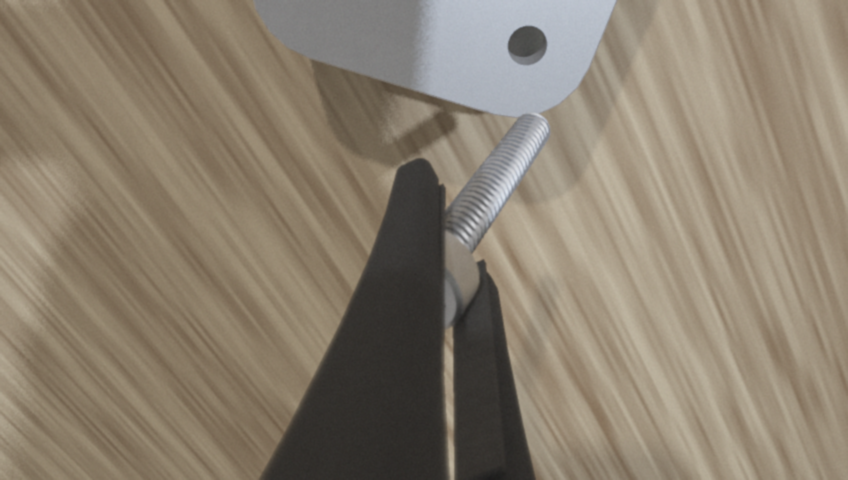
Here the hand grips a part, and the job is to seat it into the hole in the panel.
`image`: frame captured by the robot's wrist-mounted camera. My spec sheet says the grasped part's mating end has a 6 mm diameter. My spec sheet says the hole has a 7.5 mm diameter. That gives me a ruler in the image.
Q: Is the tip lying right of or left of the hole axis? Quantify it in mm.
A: left, 1.5 mm

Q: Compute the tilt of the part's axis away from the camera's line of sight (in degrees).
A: 29.2°

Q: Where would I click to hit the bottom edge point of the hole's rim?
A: [526, 65]

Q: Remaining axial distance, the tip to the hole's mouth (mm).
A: Can't tell exactly when looking along the axis: roughly 18 to 33 mm. A side view would settle it.

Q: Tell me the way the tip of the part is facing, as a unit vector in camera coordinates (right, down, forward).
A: [0.41, -0.52, 0.75]

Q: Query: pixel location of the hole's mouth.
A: [527, 45]

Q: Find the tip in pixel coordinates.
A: [533, 129]

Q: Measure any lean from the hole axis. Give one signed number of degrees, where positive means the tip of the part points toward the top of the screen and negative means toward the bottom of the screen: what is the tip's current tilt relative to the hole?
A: 6.4

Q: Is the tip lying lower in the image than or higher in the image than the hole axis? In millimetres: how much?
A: lower, 6.4 mm

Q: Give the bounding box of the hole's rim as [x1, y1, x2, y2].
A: [507, 25, 547, 65]

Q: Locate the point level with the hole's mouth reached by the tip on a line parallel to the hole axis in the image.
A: [517, 79]

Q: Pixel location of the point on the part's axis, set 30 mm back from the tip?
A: [462, 225]

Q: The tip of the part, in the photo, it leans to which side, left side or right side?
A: right
